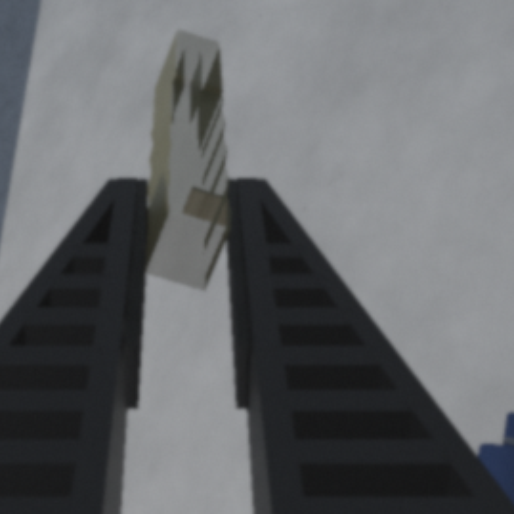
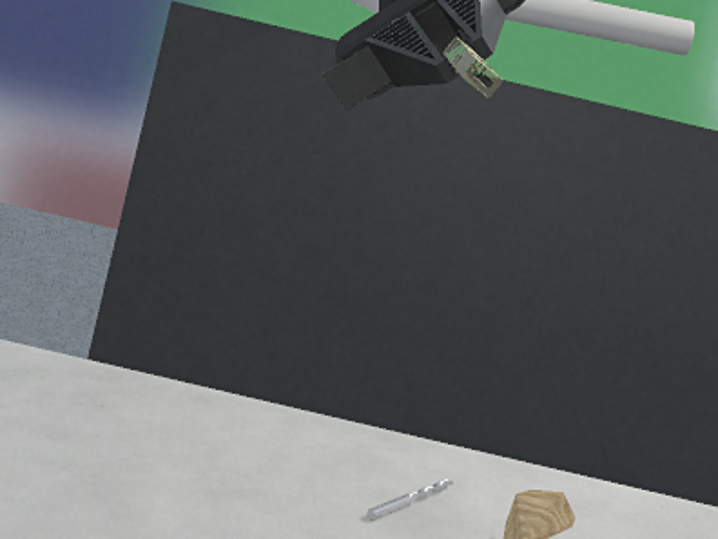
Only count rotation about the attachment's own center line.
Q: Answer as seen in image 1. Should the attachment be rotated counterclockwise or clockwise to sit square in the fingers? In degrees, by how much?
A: counterclockwise, 19°
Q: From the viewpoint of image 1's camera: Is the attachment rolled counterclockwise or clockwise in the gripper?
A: clockwise
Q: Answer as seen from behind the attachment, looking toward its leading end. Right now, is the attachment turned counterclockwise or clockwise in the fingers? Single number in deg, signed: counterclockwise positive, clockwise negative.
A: -19
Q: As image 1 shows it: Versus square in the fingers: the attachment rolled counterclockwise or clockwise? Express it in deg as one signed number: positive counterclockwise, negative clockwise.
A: -19
